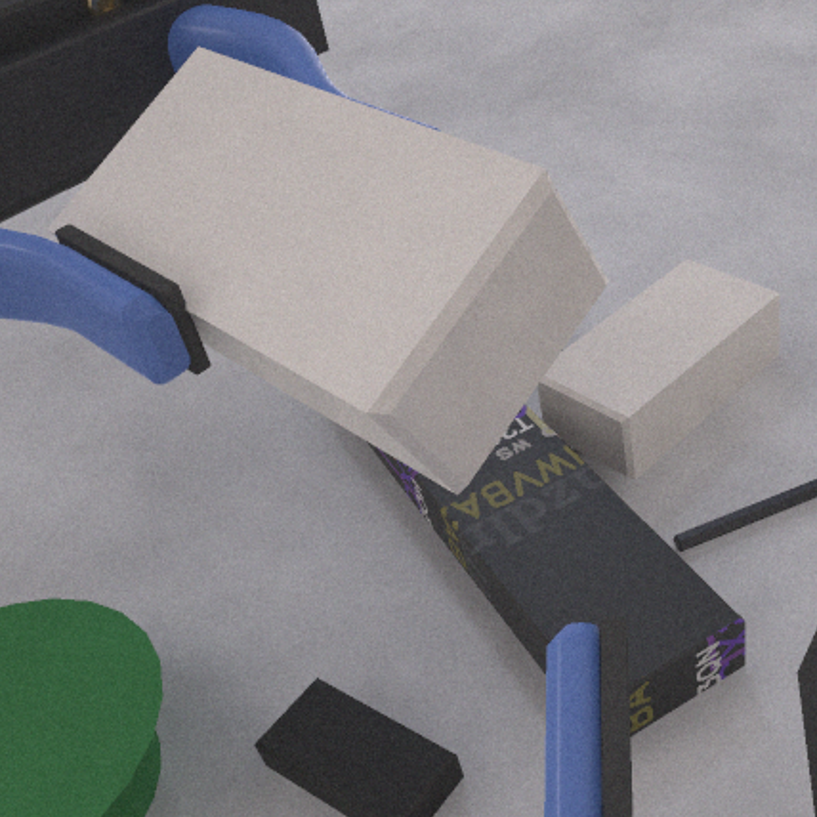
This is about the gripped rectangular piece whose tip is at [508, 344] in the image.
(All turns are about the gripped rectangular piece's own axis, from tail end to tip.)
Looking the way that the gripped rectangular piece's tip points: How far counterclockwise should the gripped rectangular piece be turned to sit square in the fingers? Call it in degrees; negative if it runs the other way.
24
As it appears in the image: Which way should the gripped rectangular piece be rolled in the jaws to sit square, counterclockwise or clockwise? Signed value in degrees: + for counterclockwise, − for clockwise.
-24
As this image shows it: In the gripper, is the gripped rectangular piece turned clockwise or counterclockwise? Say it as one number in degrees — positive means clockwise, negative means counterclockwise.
-24
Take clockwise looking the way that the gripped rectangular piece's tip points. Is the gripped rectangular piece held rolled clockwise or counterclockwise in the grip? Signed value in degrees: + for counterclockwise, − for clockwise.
-24
